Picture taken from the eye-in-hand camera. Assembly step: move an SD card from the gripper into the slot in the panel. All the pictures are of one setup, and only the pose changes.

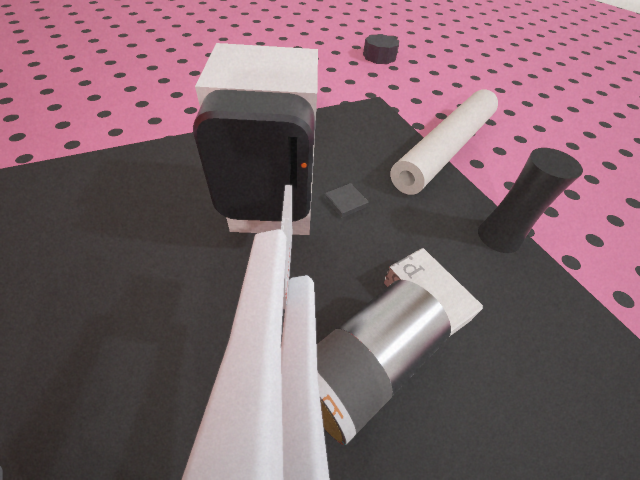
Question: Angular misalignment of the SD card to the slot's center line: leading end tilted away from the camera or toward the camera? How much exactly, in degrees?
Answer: 0 degrees

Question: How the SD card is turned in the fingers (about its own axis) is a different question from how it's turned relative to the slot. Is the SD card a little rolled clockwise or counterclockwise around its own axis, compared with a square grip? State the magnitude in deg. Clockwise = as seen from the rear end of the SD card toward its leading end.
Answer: Clockwise, 20 degrees

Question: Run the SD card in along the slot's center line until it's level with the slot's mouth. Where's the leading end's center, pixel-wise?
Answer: [293, 163]

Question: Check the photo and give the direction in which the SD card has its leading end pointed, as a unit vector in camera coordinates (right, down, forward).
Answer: [0.01, -0.79, 0.62]

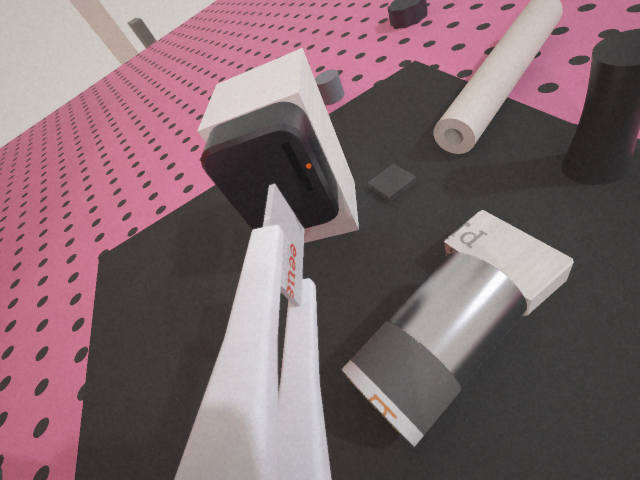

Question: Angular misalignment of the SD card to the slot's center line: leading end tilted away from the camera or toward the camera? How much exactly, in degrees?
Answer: 0 degrees

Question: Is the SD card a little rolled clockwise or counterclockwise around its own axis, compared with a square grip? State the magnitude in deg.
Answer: Counterclockwise, 4 degrees

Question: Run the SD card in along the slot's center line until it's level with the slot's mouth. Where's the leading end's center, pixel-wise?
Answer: [292, 164]

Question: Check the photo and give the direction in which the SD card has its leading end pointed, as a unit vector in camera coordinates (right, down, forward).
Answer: [0.01, -0.79, 0.62]

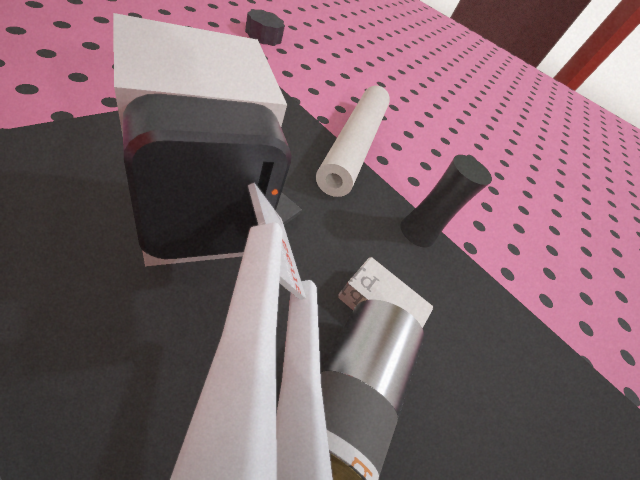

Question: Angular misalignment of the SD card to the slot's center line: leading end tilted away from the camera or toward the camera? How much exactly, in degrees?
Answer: Toward, 3 degrees

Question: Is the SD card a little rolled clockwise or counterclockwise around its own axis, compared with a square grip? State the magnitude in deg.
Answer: Counterclockwise, 1 degree

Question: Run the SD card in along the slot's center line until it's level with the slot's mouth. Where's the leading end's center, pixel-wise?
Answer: [265, 201]

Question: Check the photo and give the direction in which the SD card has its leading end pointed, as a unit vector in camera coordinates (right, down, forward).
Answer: [-0.30, -0.84, 0.46]

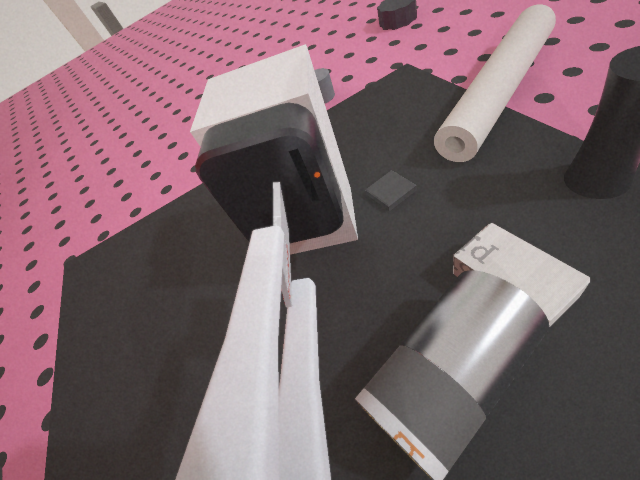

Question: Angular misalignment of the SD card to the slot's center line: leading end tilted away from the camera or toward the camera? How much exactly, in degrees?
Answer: 0 degrees

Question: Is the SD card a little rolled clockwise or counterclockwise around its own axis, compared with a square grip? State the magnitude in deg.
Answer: Clockwise, 14 degrees

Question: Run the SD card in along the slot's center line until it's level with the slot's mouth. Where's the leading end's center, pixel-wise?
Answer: [282, 183]

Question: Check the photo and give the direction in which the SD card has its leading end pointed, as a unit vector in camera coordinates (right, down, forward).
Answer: [-0.09, -0.79, 0.61]

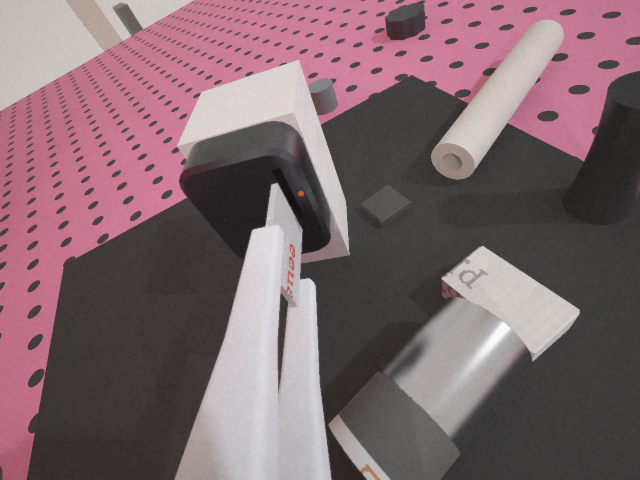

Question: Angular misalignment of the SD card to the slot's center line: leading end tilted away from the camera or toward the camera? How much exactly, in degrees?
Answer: 0 degrees

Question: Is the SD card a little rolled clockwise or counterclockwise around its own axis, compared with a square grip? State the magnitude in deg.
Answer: 0 degrees

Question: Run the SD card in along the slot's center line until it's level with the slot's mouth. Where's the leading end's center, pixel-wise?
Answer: [289, 195]

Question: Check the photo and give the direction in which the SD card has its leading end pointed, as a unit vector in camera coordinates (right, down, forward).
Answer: [0.01, -0.79, 0.62]
